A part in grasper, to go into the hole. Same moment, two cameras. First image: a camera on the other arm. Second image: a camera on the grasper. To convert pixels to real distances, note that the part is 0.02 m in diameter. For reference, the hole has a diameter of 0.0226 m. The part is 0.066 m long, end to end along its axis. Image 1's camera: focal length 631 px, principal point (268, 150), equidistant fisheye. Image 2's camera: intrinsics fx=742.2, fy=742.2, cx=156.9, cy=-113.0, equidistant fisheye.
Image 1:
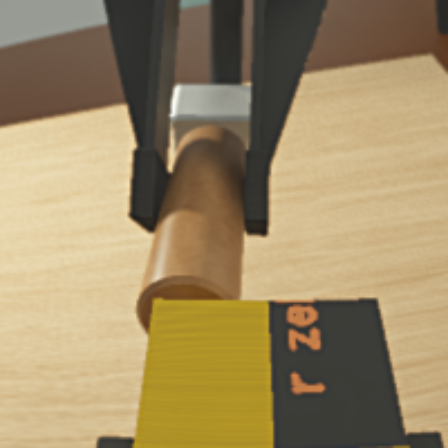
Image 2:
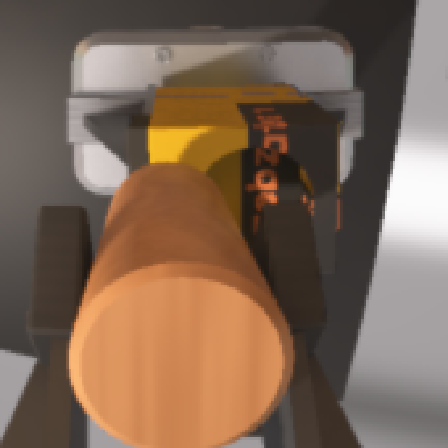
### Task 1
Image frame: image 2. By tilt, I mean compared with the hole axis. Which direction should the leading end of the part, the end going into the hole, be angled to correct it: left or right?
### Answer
right
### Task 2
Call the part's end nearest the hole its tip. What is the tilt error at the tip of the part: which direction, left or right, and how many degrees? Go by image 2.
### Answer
Left, 2°
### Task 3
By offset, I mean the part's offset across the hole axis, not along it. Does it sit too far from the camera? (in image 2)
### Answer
No.
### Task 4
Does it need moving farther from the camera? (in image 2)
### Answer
Yes.
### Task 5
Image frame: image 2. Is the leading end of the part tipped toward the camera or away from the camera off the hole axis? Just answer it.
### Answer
away
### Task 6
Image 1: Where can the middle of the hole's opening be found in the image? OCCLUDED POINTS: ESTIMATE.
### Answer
(273, 358)
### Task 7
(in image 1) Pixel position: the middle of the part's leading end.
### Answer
(187, 319)
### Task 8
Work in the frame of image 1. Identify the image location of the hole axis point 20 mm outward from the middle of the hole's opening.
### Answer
(270, 279)
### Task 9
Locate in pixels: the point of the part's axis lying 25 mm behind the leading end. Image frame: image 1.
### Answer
(198, 243)
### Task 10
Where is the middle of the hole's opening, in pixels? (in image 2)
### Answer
(253, 204)
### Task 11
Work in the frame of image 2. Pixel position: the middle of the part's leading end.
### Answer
(167, 216)
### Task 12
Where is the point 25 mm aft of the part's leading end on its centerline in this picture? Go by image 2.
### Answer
(171, 253)
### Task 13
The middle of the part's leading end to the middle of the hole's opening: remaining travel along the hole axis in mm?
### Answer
10.5 mm
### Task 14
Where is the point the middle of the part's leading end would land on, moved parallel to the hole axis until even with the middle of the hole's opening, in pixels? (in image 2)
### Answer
(168, 199)
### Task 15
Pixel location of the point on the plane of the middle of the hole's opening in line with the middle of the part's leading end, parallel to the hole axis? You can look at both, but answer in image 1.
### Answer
(183, 363)
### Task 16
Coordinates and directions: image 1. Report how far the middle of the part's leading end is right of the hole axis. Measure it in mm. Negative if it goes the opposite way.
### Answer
-15.9
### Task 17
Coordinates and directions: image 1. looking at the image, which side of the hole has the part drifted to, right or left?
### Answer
left
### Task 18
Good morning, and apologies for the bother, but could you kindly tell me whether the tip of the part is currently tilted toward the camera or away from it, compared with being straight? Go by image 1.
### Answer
Toward
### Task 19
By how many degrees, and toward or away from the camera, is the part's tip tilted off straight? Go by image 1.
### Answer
5 degrees, toward the camera.
